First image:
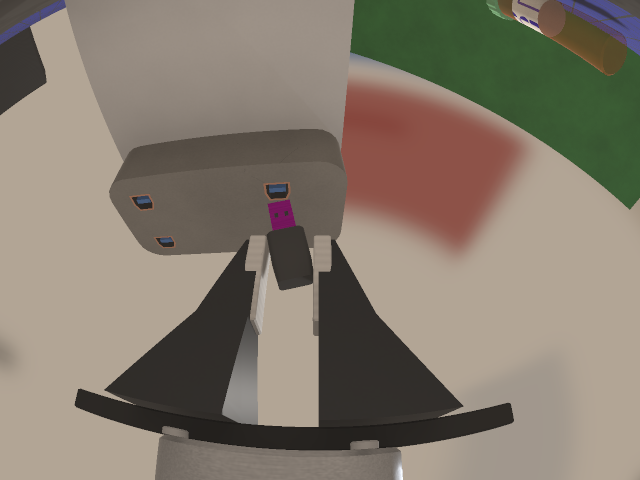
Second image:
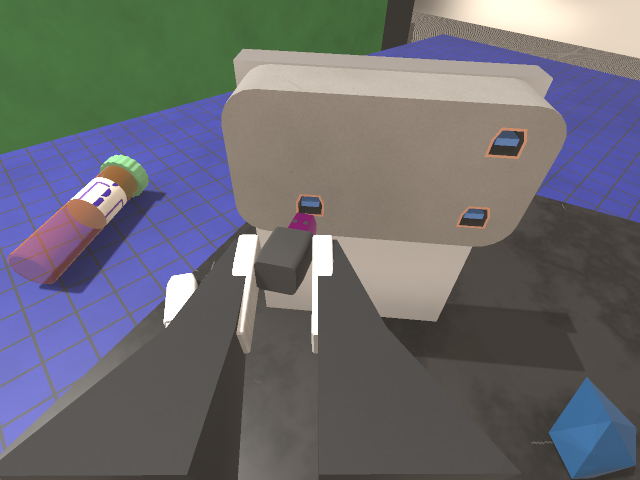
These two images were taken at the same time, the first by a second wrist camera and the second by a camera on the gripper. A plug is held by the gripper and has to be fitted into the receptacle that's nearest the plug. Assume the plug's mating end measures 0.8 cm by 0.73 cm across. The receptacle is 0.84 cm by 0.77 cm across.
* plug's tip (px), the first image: (279,206)
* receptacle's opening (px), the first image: (277,191)
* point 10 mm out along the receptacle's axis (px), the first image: (277,210)
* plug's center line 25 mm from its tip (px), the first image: (293,269)
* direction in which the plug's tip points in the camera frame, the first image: [-0.24, -0.87, 0.44]
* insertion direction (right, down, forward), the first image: [-0.09, -0.80, 0.59]
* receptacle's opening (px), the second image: (310,205)
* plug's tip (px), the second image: (305,222)
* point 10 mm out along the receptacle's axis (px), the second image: (306,223)
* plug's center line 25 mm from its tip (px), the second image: (280,268)
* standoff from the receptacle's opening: 8.8 mm
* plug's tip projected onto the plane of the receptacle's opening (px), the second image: (307,206)
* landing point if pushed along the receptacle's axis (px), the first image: (279,190)

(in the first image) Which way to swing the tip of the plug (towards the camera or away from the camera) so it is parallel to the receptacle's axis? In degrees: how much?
away, 8 deg

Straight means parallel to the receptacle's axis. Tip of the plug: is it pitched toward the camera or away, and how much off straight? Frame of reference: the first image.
Toward, 8°

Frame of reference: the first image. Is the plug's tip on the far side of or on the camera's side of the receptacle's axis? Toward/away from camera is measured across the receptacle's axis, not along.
camera's side

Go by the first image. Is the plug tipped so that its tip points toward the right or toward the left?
Its tip points toward the left.

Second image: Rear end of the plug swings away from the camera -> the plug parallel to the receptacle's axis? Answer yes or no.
yes

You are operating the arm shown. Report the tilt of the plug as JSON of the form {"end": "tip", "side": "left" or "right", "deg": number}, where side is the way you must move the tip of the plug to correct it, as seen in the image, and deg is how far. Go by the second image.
{"end": "tip", "side": "left", "deg": 10}

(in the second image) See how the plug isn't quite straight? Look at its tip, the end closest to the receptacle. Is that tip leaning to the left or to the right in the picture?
Right
